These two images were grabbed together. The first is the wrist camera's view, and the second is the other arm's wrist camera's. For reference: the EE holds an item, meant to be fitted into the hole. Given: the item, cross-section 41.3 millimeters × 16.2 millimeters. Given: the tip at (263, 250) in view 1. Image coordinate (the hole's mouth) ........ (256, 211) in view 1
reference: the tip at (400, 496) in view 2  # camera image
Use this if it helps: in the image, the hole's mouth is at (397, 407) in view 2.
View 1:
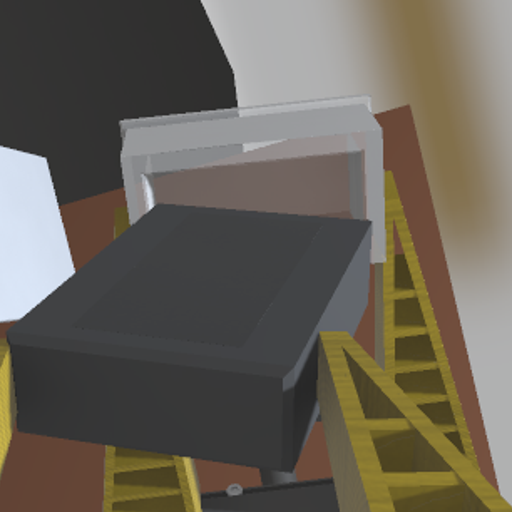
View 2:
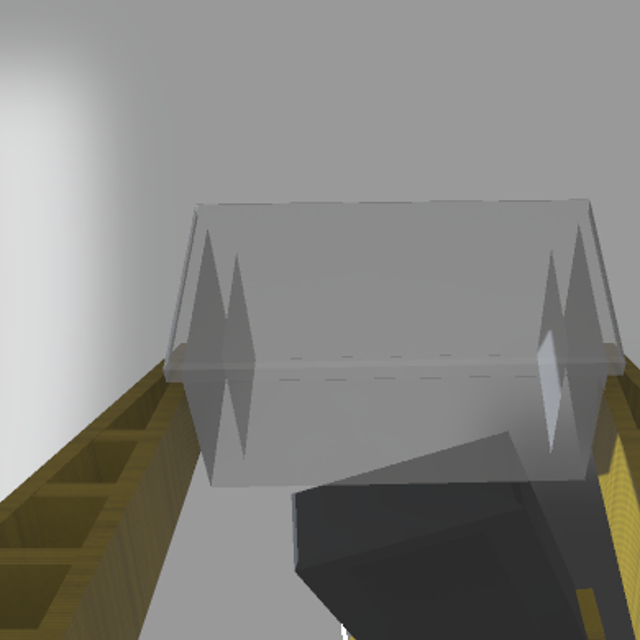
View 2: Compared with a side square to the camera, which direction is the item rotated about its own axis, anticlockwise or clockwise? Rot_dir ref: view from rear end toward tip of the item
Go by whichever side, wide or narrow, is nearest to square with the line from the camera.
anticlockwise

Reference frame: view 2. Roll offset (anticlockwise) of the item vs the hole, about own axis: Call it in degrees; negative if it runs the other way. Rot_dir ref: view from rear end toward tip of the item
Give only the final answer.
-5

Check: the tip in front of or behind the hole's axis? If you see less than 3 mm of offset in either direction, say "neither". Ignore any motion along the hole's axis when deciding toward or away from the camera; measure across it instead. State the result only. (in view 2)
neither

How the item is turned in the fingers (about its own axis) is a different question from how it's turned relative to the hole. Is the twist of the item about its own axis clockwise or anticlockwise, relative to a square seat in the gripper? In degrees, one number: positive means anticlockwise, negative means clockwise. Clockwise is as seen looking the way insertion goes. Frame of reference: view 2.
0

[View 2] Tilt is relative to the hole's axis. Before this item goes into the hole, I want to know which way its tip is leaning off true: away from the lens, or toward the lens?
Toward the lens

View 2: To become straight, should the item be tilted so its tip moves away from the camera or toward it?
It should be tilted so its tip moves away from the camera.

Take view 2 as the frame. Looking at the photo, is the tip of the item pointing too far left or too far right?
It's pointing too far left.

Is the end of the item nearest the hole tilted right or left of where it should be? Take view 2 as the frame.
left
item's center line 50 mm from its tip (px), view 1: (177, 361)
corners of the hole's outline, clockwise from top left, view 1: (144, 176), (361, 152), (365, 244), (157, 266)
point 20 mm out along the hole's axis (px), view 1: (262, 243)
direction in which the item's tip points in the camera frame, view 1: [0.29, -0.43, 0.85]
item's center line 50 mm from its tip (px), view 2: (476, 617)
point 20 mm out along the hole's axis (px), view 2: (399, 482)
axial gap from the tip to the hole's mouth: 24 mm
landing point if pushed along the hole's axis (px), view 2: (398, 406)
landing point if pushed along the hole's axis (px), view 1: (256, 210)
